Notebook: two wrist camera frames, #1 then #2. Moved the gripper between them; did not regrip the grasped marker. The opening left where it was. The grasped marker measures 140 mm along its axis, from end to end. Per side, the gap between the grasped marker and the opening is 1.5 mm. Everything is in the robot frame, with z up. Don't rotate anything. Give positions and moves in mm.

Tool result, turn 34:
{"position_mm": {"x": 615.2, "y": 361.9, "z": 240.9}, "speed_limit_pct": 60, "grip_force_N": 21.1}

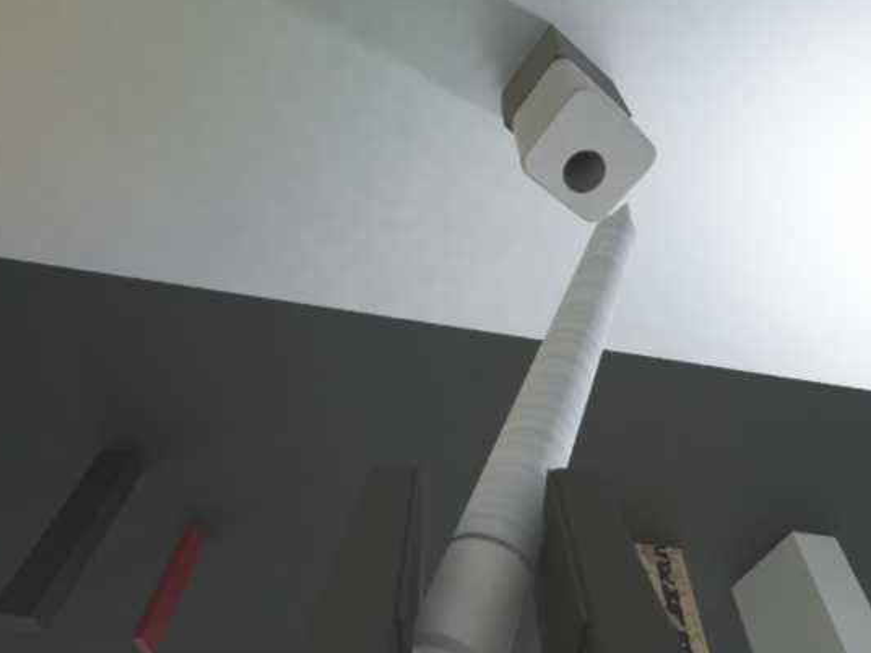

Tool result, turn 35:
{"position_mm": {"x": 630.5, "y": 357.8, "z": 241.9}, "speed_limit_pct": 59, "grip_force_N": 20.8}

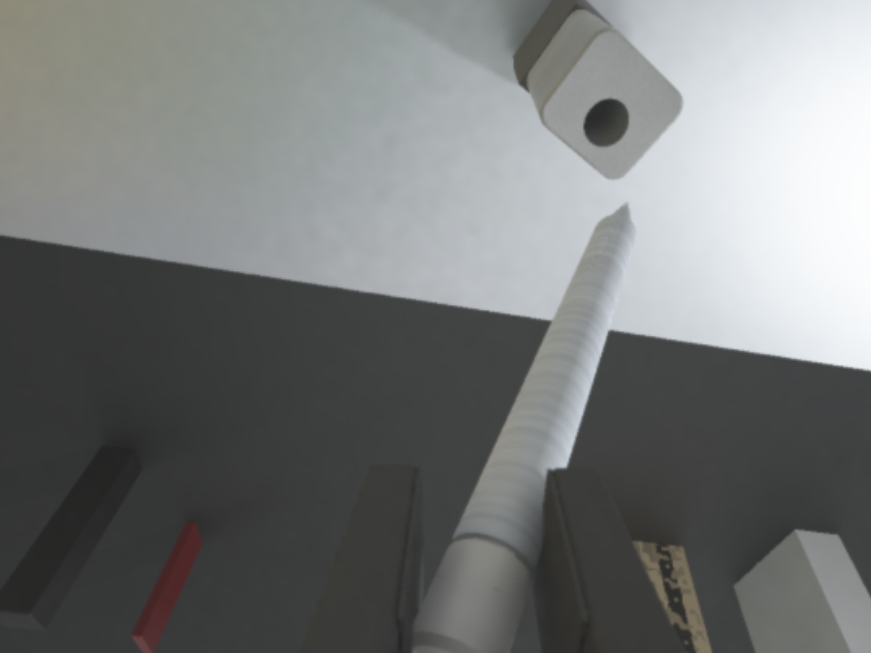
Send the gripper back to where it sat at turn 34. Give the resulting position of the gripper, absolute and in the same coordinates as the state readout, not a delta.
{"x": 615.2, "y": 361.9, "z": 240.9}
